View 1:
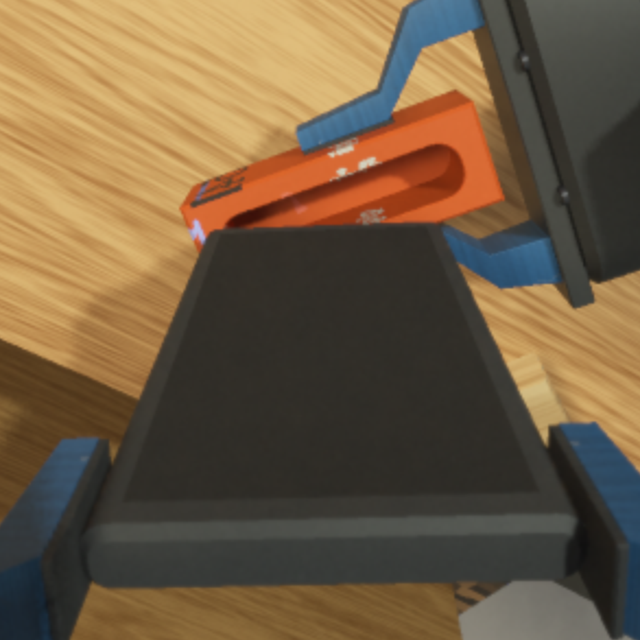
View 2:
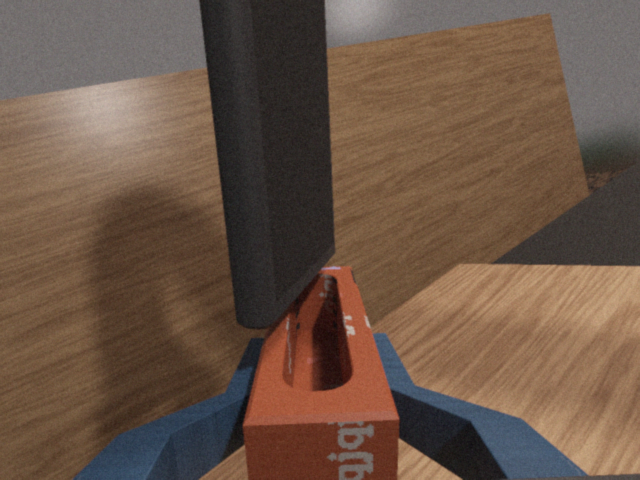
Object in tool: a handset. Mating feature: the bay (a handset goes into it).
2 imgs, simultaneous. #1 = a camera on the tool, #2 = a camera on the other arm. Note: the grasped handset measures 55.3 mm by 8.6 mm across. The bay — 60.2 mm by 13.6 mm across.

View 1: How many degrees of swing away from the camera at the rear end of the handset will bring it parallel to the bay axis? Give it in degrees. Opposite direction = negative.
-1
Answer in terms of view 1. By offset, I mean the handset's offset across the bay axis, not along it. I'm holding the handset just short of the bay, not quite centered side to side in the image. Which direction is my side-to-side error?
Leftward.
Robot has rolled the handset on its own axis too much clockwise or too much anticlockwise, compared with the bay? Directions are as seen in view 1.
clockwise
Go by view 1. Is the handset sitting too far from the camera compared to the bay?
Yes
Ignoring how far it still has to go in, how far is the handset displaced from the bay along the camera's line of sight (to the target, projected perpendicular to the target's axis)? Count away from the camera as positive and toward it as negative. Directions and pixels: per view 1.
+6.2 mm
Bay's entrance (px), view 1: (341, 207)
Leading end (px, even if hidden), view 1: (323, 241)
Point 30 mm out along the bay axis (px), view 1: (347, 245)
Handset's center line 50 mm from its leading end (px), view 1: (325, 333)
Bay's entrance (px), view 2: (315, 313)
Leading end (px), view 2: (297, 283)
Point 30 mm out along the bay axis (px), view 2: (311, 197)
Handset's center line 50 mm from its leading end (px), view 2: (283, 84)
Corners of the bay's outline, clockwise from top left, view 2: (294, 274), (335, 272), (355, 388), (279, 391)
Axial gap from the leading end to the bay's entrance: 6.0 mm
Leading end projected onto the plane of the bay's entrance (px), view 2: (298, 303)
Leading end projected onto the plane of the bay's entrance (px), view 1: (323, 233)
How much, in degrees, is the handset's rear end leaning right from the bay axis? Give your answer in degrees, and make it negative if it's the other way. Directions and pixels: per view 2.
-1
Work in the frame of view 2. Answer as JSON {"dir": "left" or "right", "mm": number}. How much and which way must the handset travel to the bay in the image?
{"dir": "right", "mm": 4.5}
